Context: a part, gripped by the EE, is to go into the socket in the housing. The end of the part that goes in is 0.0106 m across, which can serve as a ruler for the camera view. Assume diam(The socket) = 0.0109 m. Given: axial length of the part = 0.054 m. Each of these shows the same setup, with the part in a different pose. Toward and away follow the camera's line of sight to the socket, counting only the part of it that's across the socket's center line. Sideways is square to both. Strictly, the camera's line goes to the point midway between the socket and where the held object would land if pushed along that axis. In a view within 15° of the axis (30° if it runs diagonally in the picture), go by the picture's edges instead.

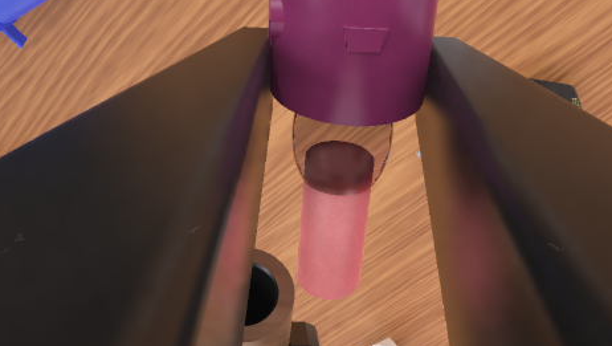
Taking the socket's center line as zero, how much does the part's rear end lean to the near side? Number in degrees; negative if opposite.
-21

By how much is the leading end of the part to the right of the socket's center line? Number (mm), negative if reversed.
+13.7

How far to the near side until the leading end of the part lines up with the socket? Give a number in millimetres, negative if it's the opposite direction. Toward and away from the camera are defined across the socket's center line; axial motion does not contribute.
+2.9

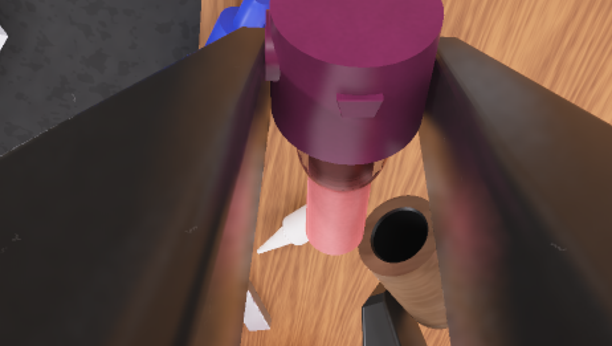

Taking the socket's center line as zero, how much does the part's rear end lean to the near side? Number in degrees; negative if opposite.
+17

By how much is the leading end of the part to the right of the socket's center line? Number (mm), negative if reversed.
-8.6

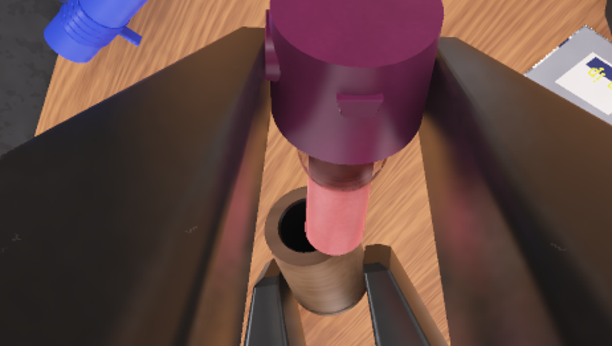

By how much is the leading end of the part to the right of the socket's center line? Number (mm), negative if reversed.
+4.1

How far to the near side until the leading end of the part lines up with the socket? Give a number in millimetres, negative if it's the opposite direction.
-5.1

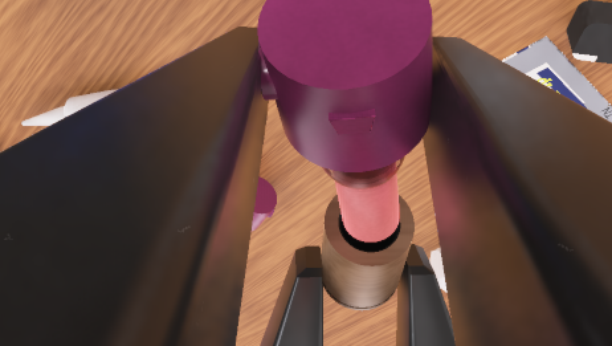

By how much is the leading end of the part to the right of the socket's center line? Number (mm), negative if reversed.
+0.1

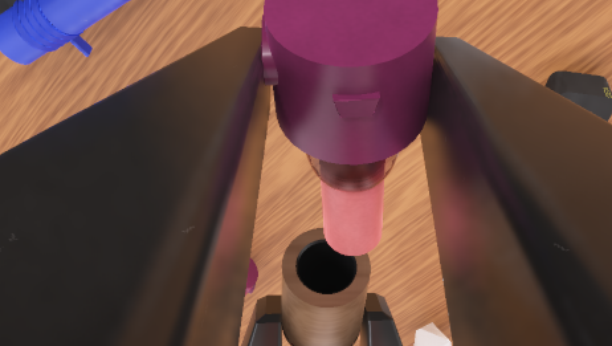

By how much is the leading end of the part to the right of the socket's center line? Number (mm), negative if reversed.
+4.2

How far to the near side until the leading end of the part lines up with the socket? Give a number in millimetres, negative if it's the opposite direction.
+1.7

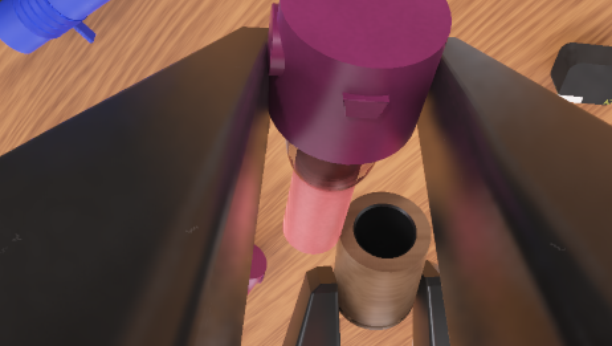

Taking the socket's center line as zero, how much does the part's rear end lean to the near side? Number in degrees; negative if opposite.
-1

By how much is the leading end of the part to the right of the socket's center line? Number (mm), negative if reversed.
-13.3

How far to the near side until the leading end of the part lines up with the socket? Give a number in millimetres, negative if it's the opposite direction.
-2.4
